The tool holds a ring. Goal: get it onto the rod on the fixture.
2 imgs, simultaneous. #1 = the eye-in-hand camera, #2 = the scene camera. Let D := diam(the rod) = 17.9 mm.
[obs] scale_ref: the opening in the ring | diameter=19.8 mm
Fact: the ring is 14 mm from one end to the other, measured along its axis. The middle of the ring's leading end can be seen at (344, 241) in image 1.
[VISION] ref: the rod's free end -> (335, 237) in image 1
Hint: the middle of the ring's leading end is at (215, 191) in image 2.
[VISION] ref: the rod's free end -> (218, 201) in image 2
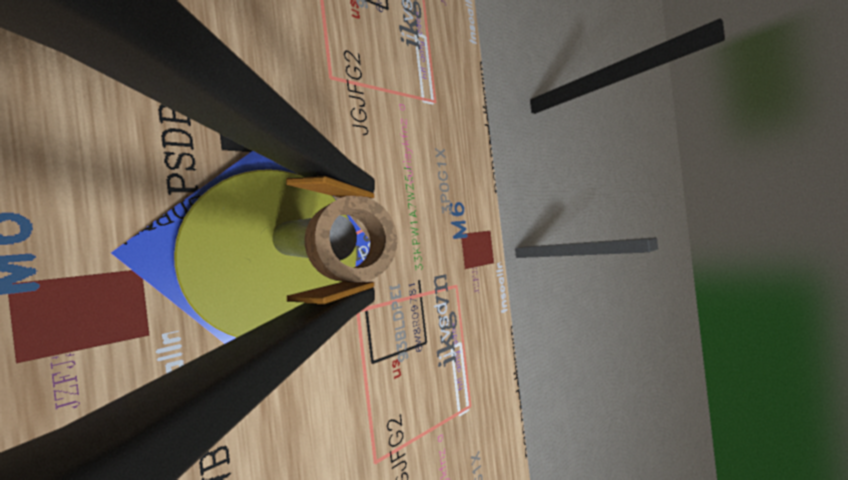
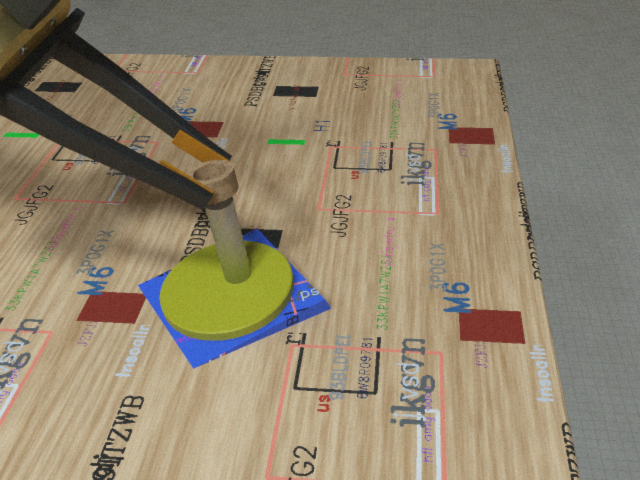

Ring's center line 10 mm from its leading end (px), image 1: (355, 239)
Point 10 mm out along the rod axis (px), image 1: (346, 237)
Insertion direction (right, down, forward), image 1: [-0.59, 0.00, 0.81]
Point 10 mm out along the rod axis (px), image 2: (215, 187)
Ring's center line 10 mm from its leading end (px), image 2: (210, 177)
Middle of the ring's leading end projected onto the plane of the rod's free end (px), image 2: (218, 202)
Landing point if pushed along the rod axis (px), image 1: (336, 241)

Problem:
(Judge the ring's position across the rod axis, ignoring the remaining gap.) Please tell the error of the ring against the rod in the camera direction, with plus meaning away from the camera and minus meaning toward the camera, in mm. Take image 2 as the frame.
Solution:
-1 mm

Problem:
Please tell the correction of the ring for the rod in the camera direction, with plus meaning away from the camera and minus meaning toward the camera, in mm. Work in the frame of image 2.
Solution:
+1 mm

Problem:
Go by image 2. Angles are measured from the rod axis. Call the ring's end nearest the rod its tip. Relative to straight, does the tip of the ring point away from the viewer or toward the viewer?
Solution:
toward

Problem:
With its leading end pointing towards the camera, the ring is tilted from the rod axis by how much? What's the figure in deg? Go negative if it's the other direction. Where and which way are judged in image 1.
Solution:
-4
